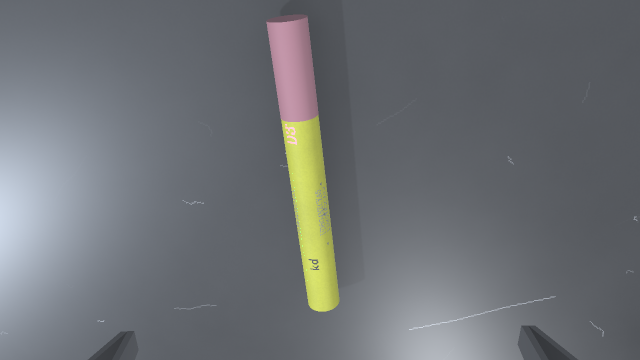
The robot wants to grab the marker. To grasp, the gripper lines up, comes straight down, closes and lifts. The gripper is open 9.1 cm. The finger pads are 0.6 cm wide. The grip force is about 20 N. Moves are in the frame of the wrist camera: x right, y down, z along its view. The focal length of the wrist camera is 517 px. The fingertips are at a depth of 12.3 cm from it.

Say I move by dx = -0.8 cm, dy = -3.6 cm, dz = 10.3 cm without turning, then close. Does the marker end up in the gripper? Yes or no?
No

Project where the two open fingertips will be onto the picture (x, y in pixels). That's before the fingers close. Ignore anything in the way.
(201, 185) and (409, 182)

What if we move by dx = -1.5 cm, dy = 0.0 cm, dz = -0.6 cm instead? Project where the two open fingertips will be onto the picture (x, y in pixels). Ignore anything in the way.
(60, 349) and (464, 343)

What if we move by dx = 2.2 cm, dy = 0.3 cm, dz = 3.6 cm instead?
(248, 314) and (544, 309)
